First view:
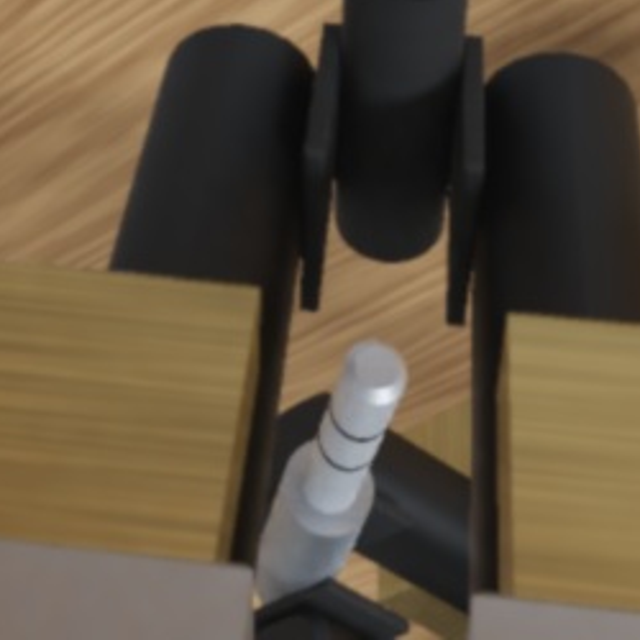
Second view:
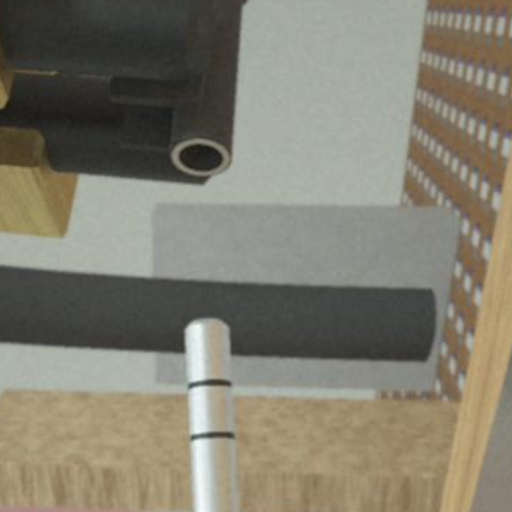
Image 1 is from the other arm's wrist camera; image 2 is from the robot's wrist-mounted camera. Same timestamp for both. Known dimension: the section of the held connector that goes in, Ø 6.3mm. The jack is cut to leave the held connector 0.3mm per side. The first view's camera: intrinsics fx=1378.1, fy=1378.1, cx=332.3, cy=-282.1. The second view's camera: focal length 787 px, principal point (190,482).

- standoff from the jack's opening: 27.3 mm
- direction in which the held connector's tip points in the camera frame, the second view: [-0.05, -1.00, 0.08]
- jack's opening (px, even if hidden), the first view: (389,214)
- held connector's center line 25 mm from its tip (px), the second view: (215,493)
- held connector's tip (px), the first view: (377,366)
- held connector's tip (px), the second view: (206,323)
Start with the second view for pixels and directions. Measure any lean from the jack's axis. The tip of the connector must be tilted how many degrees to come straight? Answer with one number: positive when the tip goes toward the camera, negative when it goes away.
-8°
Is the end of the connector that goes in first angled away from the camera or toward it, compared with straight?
toward
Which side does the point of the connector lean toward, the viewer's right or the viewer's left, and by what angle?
The viewer's left, 7°
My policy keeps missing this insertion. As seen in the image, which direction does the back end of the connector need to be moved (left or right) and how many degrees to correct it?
Left, 7 degrees
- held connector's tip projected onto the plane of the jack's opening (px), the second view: (218,158)
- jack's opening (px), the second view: (200,157)
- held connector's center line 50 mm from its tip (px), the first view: (302,550)
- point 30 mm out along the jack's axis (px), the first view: (375,409)
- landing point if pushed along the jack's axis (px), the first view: (390,188)
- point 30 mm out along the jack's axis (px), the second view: (186,339)
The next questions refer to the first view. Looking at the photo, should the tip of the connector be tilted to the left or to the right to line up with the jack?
To the left.
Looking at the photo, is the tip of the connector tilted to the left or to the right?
To the right.
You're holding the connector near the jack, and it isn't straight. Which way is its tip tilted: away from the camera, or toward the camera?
toward
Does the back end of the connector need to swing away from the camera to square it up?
No
